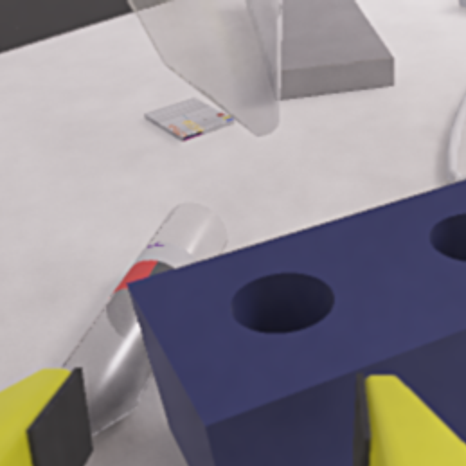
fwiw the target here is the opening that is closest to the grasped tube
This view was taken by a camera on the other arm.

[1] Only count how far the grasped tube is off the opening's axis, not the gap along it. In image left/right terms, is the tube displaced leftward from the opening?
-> No
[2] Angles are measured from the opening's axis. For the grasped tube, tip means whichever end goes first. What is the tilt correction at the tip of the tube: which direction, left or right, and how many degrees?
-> Left, 17°
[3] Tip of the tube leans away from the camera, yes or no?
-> Yes
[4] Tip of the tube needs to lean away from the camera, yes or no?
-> No
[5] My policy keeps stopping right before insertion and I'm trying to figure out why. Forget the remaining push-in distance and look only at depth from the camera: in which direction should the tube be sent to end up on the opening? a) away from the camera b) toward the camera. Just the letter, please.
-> b
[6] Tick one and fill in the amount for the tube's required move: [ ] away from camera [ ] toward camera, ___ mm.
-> Toward camera, 3.6 mm
